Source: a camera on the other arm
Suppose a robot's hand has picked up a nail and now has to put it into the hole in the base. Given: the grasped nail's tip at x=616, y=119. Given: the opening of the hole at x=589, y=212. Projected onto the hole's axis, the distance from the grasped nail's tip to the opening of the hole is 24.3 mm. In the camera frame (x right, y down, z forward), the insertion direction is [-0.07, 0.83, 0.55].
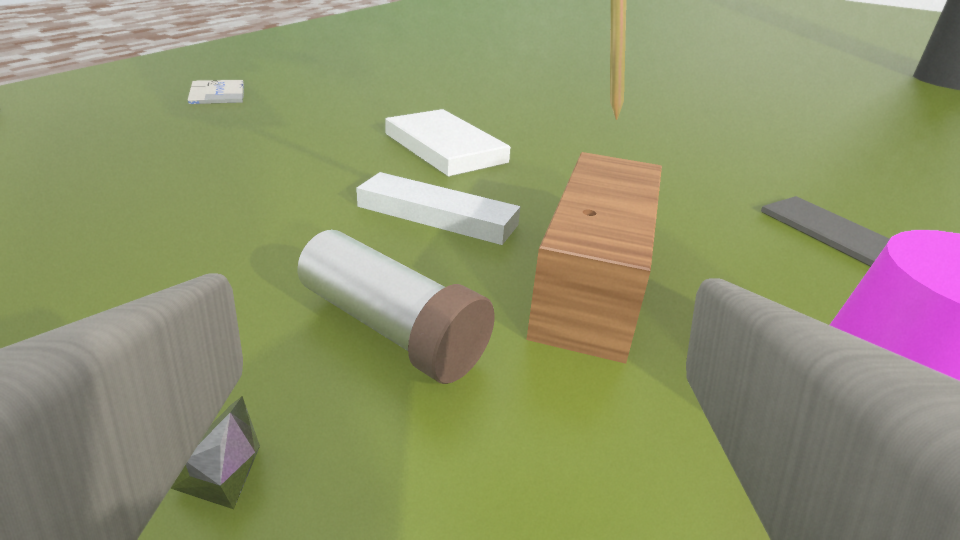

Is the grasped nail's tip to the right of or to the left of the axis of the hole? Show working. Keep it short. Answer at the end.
Bottom at x=616, y=119, hole at x=589, y=212
Gap along the axis ≈ 24.3 mm
Pushed straight in, it lands at x=598, y=213
Its miss has a component of 8.9 px to the right
Scale that way ≈ 4.02 px/mm
Offset = 8.9 / 4.02 = 2.2 mm
Final answer: right
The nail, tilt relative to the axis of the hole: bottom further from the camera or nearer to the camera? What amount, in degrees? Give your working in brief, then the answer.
If it were straight, the nail would be seen about 73° from end-on
It's seen about 59° from end-on
Its top leans 73 - 59 = 14° nearer to the camera, so its bottom points further from the camera
Final answer: 14° further
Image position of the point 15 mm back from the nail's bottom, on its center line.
x=617, y=56
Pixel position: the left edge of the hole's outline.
x=582, y=211
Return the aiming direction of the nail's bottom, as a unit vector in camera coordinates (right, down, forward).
[0.14, 0.70, 0.70]
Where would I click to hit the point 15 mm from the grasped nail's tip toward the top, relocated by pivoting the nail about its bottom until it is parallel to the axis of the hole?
x=629, y=51
